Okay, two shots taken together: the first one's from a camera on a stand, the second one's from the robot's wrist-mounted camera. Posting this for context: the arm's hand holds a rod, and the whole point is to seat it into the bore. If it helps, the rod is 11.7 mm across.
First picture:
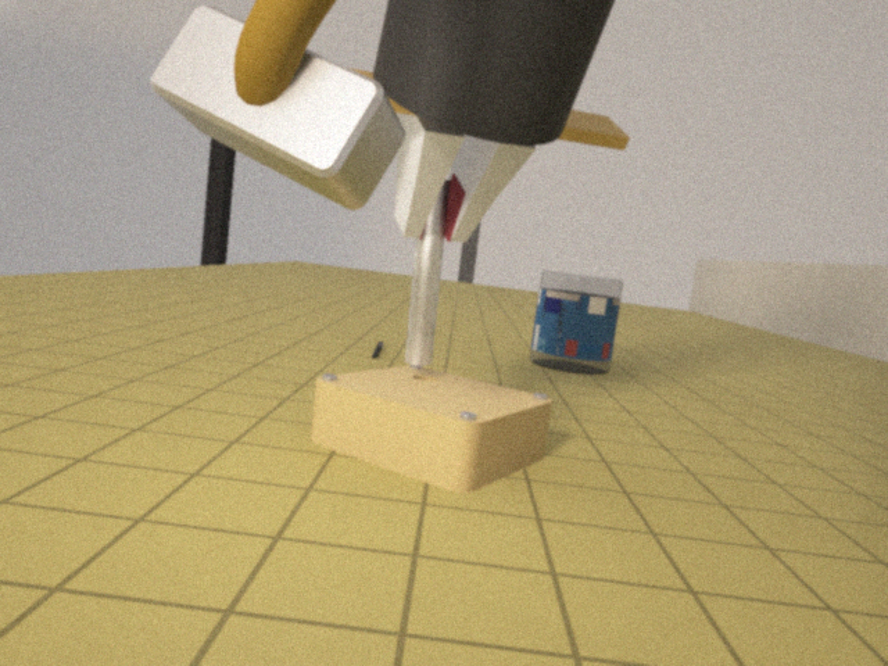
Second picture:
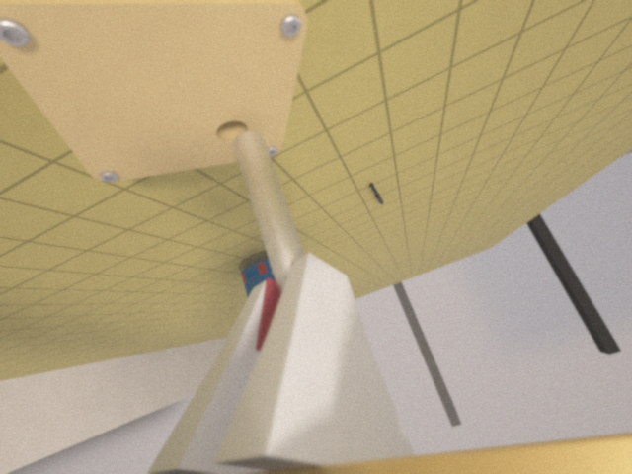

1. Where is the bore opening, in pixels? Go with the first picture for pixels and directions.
[426, 378]
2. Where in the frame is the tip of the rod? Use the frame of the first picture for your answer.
[418, 362]
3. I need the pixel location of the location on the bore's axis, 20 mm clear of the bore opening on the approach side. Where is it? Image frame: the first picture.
[432, 332]
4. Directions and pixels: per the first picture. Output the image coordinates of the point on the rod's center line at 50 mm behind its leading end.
[429, 246]
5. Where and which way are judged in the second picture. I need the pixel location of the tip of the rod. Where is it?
[248, 142]
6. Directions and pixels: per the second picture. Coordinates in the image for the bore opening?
[232, 131]
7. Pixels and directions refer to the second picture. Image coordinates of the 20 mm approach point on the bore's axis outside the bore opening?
[246, 176]
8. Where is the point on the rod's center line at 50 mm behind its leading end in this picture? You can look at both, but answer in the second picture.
[288, 262]
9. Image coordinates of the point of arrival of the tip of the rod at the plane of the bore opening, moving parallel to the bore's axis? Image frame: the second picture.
[244, 128]
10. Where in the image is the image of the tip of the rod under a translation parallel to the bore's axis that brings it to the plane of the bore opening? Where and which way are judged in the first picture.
[416, 376]
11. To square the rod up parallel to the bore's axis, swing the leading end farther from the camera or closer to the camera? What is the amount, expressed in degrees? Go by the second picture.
Closer, 3°
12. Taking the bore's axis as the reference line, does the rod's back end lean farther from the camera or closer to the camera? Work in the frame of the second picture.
Closer
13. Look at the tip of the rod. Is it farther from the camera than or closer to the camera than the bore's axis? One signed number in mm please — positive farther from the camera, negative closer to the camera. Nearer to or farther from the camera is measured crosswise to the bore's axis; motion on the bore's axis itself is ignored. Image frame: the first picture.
1.7
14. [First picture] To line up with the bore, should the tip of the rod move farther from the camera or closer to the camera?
Closer
